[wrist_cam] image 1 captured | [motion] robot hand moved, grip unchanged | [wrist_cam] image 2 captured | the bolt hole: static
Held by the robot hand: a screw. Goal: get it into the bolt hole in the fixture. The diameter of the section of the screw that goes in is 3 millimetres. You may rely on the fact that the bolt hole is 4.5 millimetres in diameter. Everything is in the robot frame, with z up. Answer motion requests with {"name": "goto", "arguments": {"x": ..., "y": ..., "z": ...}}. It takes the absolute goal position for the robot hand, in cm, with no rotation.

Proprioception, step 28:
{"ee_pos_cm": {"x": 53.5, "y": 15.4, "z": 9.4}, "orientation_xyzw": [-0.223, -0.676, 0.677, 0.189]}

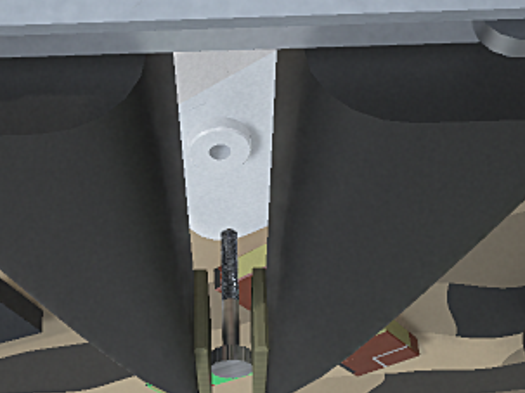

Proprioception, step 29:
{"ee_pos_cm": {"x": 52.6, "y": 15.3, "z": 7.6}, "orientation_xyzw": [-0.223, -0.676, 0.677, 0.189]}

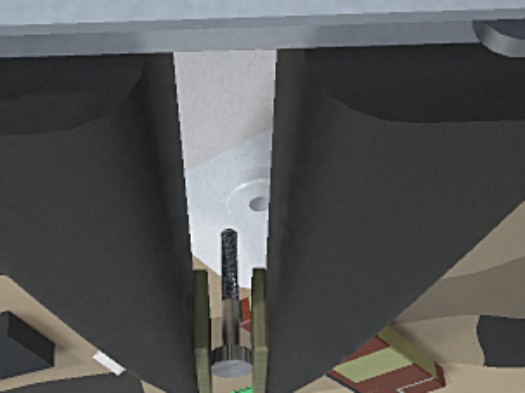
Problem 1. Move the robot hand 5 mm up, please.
{"name": "goto", "arguments": {"x": 52.6, "y": 15.3, "z": 8.1}}

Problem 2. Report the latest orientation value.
[-0.223, -0.676, 0.677, 0.189]
